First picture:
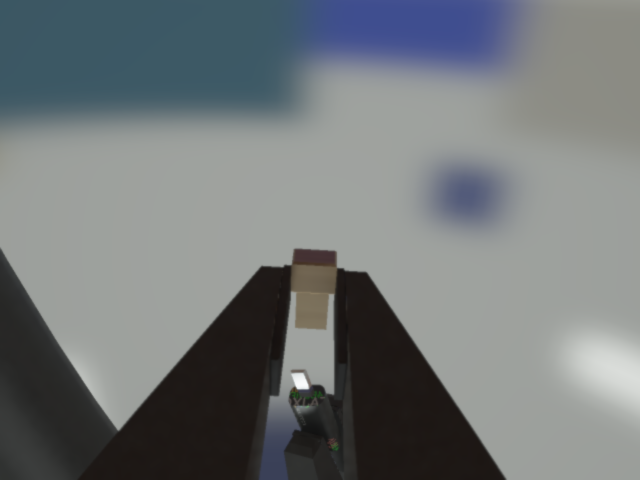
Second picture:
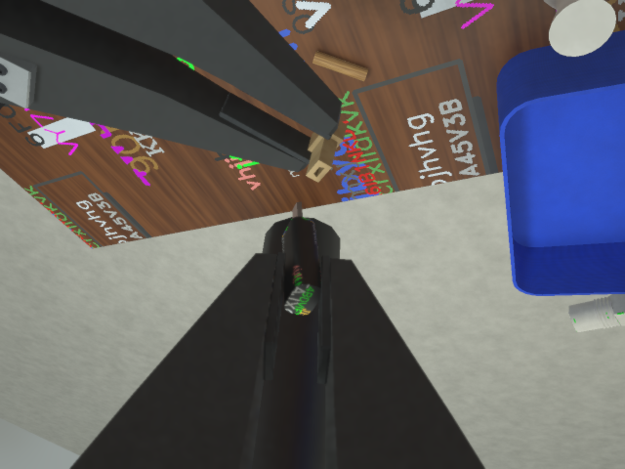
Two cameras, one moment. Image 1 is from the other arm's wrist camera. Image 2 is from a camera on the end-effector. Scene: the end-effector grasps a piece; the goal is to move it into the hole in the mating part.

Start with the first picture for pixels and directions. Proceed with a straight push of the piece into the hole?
Not yet. Tilt the piece's tail end 15 degrees to the left and 8 degrees nearer to the camera, pivoting on its leading end. Roll it 6 degrees clockwise, as seen from its tail end. Shift the piece 3.4 mm to the right and 3.3 mm further from the camera. Then slide it straight in.
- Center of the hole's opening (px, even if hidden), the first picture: [310, 323]
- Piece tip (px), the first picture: [297, 371]
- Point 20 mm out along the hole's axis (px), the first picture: [308, 371]
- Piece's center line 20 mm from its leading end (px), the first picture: [311, 407]
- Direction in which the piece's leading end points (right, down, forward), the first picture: [-0.21, -0.77, -0.60]
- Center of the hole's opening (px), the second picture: [318, 171]
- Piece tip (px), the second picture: [296, 206]
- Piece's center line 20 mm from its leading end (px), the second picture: [299, 247]
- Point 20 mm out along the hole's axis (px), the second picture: [308, 213]
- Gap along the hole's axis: 16.8 mm
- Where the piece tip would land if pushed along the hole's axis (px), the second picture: [305, 172]
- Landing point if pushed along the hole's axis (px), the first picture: [299, 329]
